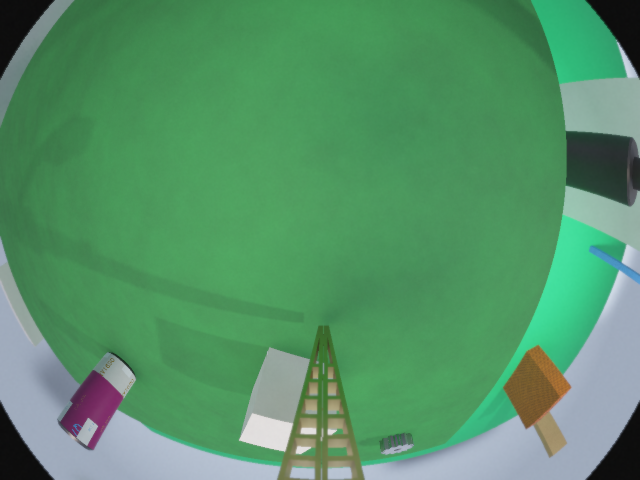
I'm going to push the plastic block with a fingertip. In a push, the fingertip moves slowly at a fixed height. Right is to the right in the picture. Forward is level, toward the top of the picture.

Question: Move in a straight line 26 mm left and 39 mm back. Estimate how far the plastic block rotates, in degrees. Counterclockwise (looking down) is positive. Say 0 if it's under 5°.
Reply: 12
